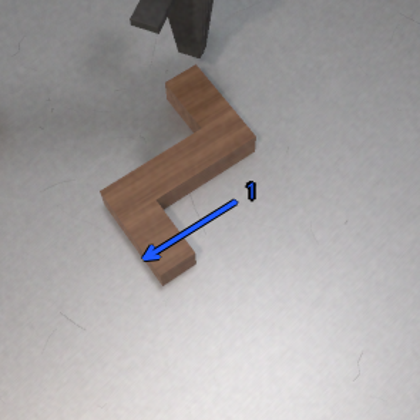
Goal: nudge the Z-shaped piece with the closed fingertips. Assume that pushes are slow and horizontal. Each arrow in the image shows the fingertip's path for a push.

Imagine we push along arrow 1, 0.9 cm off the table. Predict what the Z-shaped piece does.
It slides, and turns clockwise by about 15° (seen from above).
